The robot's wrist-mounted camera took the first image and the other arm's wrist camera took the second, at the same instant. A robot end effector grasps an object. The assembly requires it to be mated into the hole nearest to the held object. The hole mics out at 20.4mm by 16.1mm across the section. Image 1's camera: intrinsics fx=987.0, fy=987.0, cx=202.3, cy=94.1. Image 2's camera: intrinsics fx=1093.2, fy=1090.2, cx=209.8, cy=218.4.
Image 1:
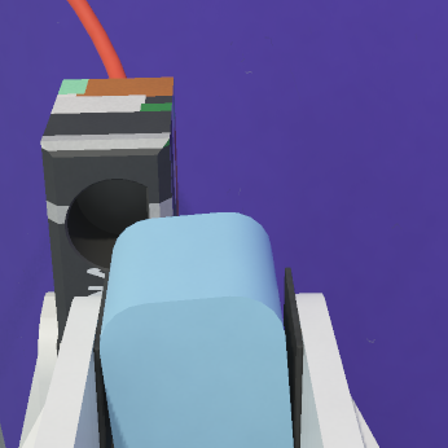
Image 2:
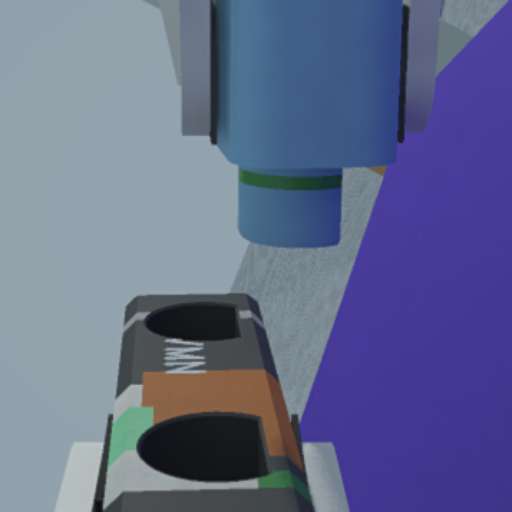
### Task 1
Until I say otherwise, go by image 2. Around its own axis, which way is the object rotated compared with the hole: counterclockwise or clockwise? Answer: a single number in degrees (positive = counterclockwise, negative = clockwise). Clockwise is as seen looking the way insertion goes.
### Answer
4
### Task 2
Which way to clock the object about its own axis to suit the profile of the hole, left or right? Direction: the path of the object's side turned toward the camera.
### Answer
left
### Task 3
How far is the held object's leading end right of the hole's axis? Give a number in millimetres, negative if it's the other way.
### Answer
16
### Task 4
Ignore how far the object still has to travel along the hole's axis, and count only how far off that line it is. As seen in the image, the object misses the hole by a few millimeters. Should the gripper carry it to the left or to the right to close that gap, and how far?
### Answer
To the left, 16 mm
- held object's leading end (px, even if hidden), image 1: (197, 269)
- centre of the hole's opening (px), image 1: (118, 226)
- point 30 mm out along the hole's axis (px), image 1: (105, 312)
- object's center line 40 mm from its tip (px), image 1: (200, 410)
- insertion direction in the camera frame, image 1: [0.00, -0.36, 0.93]
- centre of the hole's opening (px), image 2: (204, 320)
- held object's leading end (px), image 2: (296, 234)
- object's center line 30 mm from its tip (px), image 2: (300, 58)
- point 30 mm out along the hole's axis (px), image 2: (203, 151)
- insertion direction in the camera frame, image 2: [0.01, 0.97, 0.23]
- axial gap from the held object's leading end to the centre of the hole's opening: 15 mm
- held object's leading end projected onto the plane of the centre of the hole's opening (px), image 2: (295, 320)
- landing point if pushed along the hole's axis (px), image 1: (197, 228)
